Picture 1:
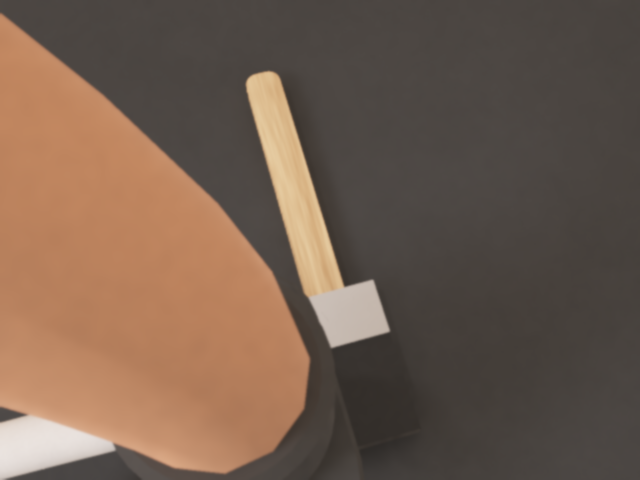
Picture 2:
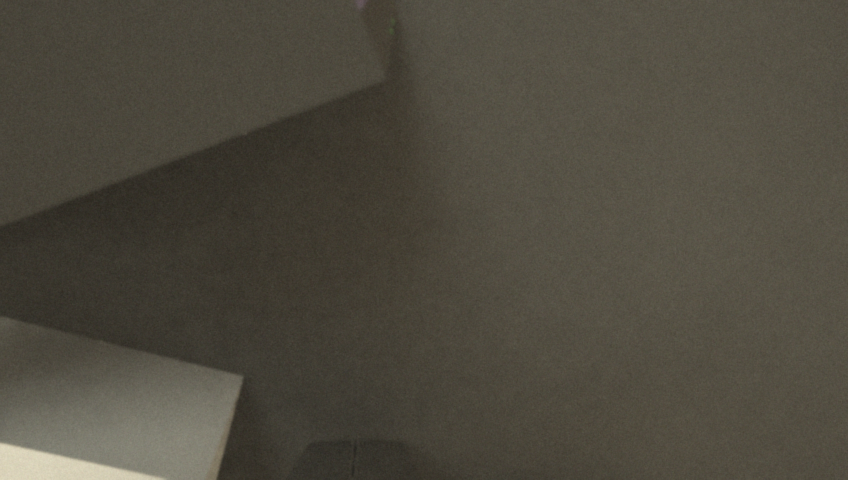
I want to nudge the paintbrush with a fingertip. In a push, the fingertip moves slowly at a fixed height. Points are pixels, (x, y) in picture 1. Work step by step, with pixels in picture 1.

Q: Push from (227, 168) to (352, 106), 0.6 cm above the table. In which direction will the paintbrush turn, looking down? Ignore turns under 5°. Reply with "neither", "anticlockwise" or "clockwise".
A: Center of mass: (321, 283)
Looking along the push, its line passes 7.8 cm left of the center of mass.
Pushing on the left turns it clockwise.
Answer: clockwise
